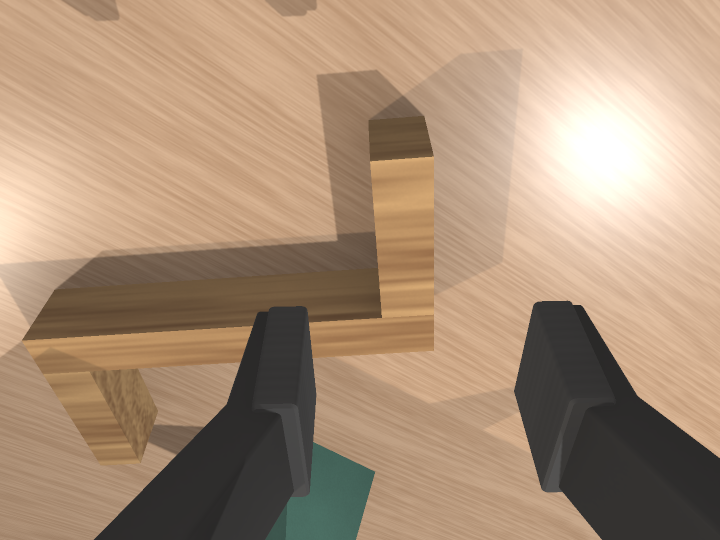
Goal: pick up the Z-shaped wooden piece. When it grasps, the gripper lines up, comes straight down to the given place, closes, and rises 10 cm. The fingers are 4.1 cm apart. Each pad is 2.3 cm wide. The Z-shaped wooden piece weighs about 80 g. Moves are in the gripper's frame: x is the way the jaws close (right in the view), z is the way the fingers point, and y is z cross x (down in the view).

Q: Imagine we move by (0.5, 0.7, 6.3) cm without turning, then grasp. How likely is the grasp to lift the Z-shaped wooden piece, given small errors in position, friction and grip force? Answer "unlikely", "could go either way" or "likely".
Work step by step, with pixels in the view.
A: Open fingertips: (343, 211) and (484, 208)
Their height above the table: 3.1 cm
Way in: clear.
Between the pads: nothing. They close 0.3 cm short of it.
Answer: unlikely

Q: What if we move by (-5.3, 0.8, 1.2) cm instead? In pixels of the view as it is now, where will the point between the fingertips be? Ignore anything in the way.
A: (173, 341)

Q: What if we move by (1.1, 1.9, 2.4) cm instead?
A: (449, 333)

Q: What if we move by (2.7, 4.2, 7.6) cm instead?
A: (470, 275)

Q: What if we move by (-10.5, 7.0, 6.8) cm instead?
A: (106, 354)
